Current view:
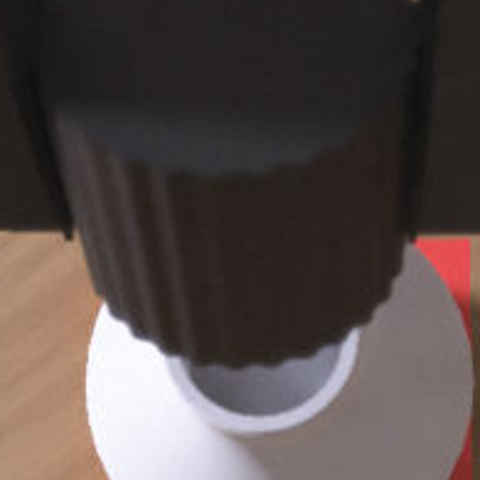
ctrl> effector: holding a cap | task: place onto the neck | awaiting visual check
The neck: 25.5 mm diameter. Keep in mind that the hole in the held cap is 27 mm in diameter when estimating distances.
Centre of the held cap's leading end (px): (246, 240)
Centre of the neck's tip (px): (259, 333)
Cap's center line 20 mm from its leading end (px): (230, 68)
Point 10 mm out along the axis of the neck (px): (251, 312)
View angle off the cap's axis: 43 degrees
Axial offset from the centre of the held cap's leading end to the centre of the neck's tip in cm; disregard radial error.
Can't tell exactly from nearly end-on: probably 2.00 to 3.50 cm. A look from the side would help.
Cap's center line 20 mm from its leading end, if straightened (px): (220, 161)
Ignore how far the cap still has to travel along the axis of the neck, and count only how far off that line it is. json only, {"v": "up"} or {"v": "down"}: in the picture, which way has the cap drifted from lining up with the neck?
{"v": "up"}
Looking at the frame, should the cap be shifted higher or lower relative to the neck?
Lower
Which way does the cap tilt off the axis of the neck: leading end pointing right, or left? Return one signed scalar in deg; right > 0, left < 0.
-1
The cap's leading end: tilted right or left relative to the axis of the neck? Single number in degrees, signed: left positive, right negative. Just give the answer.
+1
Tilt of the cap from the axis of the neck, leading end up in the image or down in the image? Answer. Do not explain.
Down
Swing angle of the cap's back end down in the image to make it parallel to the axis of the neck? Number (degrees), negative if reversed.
+25
